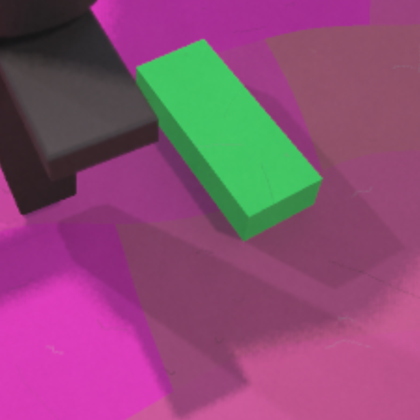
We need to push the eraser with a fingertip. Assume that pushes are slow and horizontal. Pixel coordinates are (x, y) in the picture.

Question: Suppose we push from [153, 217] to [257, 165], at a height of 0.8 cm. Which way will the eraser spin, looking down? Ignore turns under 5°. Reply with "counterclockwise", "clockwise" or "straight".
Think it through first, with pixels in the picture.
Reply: In the picture, it goes mostly right.
The center of mass is at [222, 133].
The push's line passes below the center of mass.
Pushing right, below the center of mass, turns it counterclockwise.
Answer: counterclockwise
